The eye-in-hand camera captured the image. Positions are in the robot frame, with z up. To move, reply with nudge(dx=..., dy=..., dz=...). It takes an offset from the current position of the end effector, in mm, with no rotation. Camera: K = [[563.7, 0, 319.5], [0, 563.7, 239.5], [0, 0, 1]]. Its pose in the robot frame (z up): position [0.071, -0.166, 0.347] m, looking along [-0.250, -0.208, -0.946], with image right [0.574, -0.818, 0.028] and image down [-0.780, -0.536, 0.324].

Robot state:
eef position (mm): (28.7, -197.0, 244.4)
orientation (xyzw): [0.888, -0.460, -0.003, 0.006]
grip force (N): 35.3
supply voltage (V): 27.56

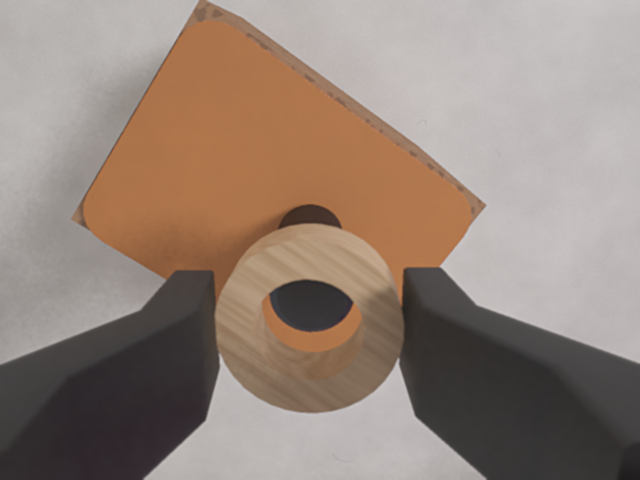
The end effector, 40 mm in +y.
nudge(dx=0.0, dy=40.0, dz=0.0)
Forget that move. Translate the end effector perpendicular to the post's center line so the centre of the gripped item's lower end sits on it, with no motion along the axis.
nudge(dx=-3.6, dy=-2.8, dz=0.0)
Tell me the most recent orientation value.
[0.888, -0.460, -0.003, 0.006]
